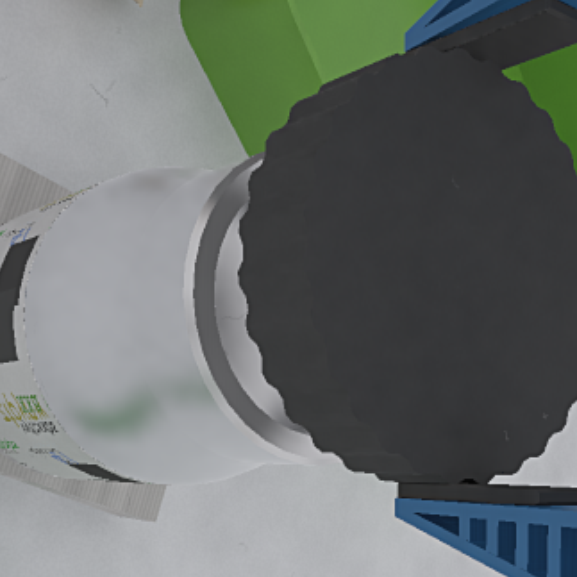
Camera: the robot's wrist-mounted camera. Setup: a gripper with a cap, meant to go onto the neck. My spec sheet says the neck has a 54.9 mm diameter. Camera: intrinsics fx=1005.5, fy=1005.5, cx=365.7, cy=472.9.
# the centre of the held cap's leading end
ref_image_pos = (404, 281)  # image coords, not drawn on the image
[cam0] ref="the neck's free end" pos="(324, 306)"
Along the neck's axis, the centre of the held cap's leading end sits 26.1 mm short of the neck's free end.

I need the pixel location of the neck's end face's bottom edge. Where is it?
(348, 455)

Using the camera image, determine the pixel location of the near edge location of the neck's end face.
(196, 328)

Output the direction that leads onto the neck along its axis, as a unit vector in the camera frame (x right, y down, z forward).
[-0.66, -0.02, 0.75]

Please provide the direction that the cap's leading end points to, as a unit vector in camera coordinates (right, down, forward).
[-0.66, -0.02, 0.75]

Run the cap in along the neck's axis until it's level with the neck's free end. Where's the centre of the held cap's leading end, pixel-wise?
(297, 300)

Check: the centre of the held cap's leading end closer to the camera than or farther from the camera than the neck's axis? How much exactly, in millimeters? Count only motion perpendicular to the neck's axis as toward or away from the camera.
closer, 5.6 mm

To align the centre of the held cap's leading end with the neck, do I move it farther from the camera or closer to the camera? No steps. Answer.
farther
